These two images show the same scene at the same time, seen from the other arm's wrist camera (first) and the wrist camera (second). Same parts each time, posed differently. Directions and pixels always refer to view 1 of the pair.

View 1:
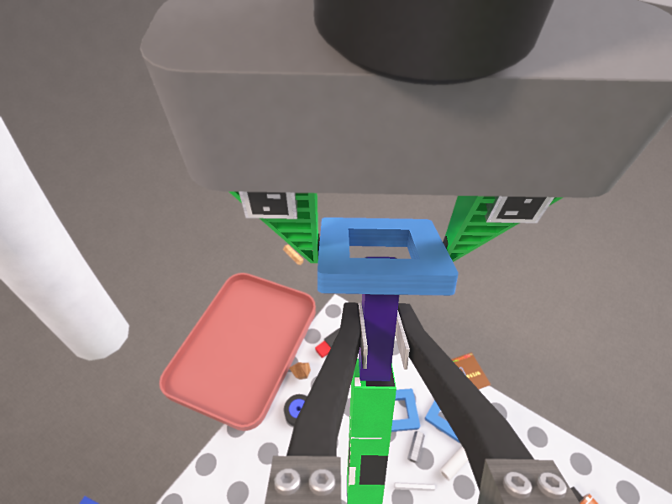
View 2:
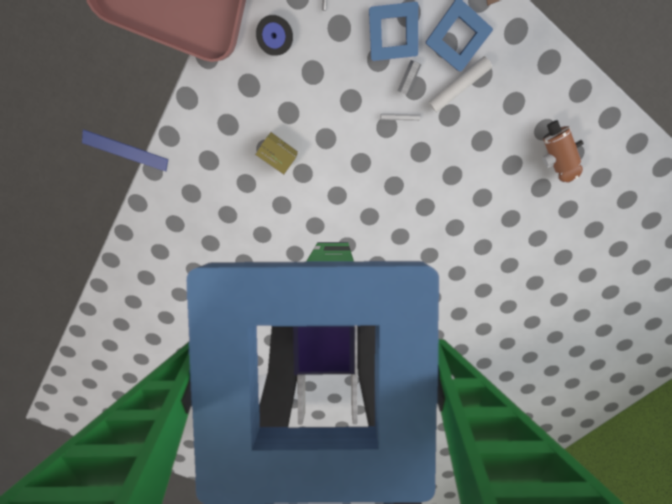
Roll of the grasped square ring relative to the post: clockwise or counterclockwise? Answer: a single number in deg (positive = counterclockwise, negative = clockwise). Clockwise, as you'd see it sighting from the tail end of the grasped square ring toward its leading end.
0.0
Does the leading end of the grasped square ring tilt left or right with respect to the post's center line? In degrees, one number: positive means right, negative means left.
0.0
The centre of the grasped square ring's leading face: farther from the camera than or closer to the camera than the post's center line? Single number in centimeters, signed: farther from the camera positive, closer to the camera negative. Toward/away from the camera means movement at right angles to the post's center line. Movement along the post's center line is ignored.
-0.44
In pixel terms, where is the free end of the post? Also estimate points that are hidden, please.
[382, 263]
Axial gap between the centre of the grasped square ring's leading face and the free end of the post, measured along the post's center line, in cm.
0.34 cm

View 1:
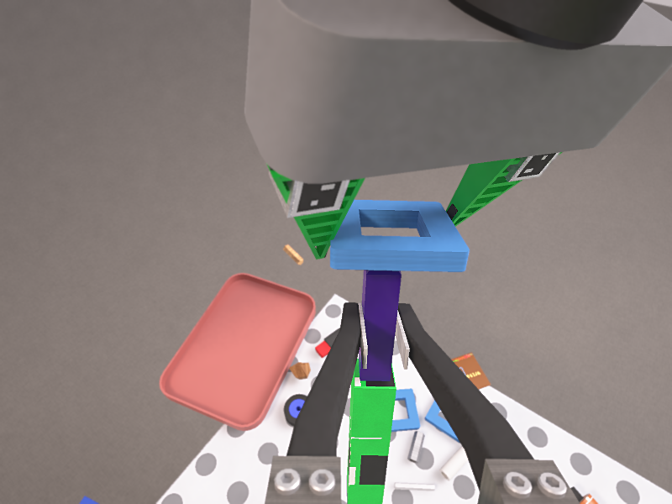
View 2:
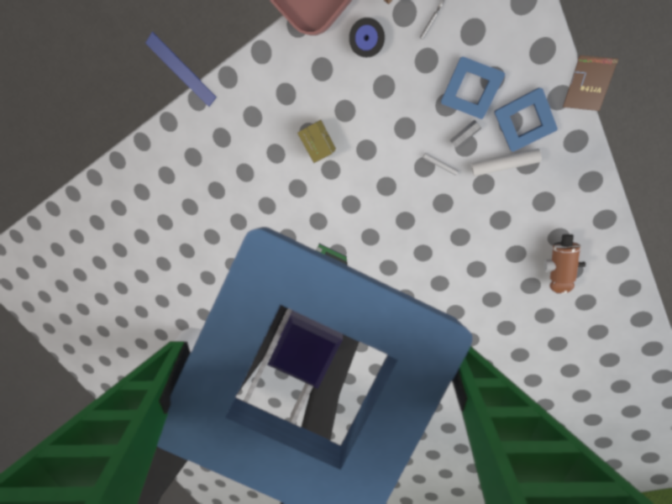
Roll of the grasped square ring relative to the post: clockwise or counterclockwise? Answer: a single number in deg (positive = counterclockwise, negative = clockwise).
0.0
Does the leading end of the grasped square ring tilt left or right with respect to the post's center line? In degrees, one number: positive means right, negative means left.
-0.4
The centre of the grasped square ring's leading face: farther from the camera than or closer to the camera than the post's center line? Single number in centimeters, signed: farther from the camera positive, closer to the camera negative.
0.17
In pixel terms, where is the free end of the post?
[382, 263]
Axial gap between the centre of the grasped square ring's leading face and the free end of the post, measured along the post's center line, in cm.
1.01 cm

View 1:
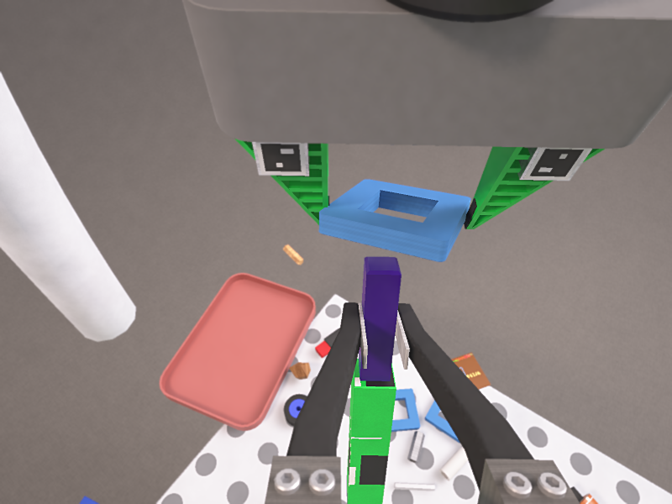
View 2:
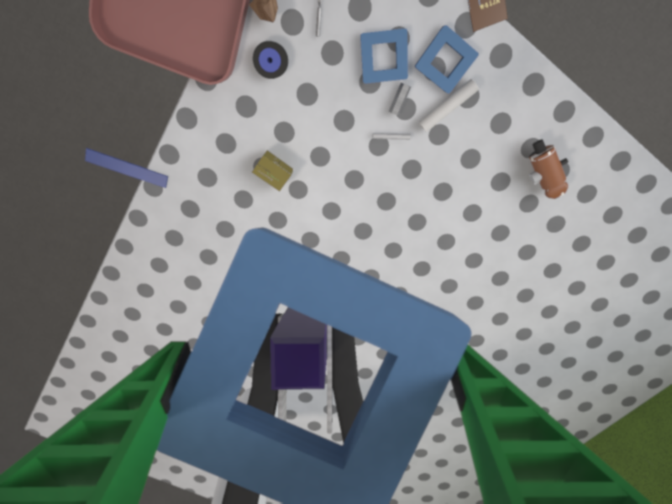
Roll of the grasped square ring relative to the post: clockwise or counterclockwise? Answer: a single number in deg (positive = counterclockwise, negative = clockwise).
-25.2
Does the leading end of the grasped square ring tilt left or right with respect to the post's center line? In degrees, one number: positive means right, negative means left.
-1.0
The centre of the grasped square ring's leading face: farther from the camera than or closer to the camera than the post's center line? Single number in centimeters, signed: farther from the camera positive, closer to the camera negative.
0.58
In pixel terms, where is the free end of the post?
[382, 263]
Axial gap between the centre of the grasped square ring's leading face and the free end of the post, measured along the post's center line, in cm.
1.62 cm
